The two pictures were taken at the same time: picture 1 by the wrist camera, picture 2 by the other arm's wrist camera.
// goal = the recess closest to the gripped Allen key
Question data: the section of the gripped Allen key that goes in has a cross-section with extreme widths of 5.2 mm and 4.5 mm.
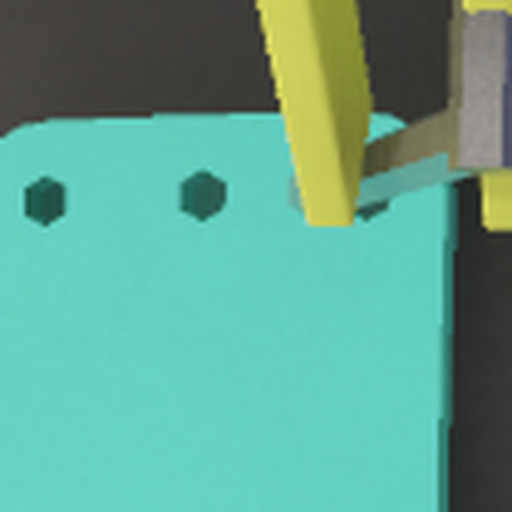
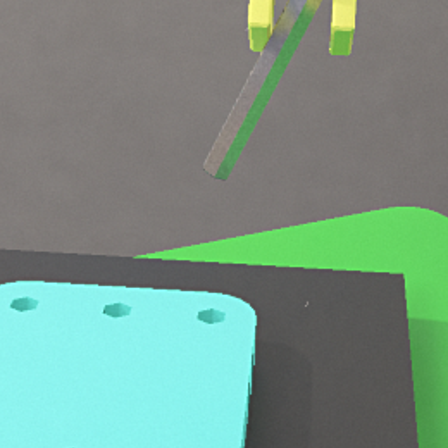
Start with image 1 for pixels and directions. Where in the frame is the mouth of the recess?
[366, 194]
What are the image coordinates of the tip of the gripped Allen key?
[312, 192]
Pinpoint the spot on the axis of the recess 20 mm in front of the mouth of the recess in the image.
[331, 183]
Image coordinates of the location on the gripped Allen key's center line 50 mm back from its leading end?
[501, 127]
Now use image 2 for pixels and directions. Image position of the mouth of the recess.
[211, 316]
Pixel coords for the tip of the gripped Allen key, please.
[214, 172]
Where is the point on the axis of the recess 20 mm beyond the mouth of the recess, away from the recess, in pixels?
[213, 218]
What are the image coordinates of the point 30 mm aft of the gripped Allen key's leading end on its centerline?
[296, 15]
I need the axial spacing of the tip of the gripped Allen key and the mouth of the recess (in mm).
29.3 mm
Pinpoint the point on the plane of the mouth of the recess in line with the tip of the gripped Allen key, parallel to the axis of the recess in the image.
[211, 319]
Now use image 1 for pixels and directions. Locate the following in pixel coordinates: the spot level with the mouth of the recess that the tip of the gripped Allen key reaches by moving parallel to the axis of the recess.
[366, 206]
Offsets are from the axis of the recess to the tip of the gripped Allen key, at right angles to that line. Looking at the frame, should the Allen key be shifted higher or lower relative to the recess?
Higher
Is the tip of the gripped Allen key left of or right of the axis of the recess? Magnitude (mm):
0.0 mm
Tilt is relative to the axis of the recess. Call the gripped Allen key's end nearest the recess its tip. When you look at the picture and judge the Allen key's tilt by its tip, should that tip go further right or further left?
The tip should go further right.
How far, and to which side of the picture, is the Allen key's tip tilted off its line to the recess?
25° to the left
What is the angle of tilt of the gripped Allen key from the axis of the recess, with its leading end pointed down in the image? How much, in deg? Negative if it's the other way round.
1
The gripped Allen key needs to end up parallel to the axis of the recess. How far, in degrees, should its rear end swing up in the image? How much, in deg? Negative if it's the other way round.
-1
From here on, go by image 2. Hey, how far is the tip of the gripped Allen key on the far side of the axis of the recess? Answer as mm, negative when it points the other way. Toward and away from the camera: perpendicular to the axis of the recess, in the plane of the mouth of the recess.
-1.3
